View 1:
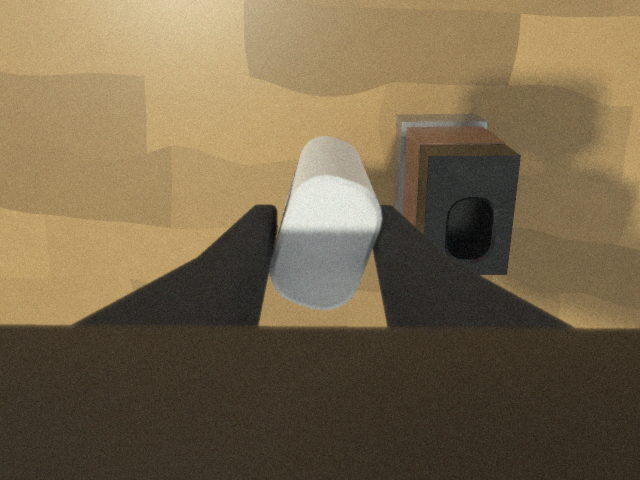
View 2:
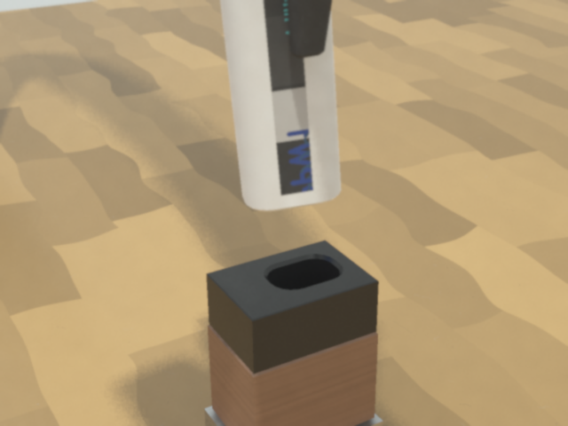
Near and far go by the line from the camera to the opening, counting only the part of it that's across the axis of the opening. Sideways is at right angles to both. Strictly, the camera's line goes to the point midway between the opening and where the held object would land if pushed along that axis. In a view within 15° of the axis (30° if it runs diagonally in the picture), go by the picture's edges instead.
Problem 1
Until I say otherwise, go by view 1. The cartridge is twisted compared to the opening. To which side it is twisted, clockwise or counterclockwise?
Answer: Clockwise
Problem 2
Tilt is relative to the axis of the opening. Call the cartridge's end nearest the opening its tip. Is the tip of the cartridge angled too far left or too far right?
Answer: Too far left
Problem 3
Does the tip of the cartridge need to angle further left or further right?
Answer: Further right
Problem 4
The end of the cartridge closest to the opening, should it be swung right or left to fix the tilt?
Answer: It should be swung right.
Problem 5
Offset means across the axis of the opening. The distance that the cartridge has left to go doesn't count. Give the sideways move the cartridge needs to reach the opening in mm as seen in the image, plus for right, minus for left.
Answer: +41.5 mm
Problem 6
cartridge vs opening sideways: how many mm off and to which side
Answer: 41.5 mm, left
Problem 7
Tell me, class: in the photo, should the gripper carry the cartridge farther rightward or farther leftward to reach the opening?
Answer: It should carry it farther rightward.
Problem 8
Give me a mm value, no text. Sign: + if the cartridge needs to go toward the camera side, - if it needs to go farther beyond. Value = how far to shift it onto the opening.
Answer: -66.4
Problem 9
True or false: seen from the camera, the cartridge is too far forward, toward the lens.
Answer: True
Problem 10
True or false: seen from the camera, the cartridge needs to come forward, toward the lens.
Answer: False
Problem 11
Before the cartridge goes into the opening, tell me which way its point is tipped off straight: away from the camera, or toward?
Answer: Away
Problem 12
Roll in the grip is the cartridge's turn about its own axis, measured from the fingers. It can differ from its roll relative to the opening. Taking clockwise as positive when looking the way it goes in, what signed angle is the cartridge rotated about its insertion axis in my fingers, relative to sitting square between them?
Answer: 18.0°
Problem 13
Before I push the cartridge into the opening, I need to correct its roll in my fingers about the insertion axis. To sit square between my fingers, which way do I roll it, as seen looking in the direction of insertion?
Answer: Counterclockwise
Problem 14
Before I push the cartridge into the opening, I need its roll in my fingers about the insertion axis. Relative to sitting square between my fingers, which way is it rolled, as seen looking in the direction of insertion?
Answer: Clockwise
